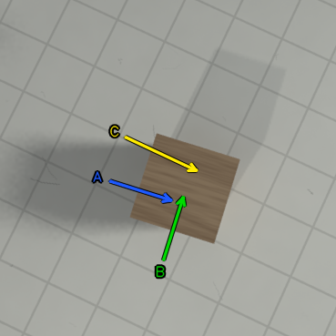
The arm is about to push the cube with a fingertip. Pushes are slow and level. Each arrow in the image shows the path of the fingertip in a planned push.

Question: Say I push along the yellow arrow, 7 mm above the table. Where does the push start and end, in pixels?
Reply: From (125, 137) to (196, 170)

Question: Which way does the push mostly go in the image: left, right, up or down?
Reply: right

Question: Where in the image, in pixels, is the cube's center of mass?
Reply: (187, 186)

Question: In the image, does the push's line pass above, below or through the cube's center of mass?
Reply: Above it

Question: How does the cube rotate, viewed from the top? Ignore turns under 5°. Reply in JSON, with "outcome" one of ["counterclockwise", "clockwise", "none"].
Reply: {"outcome": "clockwise"}
